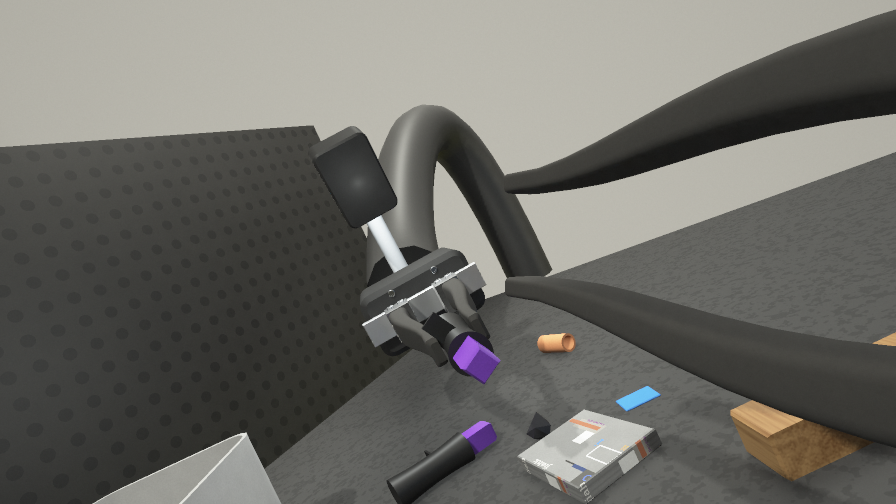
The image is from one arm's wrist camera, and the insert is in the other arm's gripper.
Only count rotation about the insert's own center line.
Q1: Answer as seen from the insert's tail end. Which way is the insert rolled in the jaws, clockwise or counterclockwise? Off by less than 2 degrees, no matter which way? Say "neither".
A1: clockwise
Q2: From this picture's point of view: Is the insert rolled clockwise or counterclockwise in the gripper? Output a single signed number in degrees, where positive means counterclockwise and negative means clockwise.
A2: 26.0
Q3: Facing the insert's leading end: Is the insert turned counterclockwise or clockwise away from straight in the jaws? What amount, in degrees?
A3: counterclockwise, 26.0 degrees
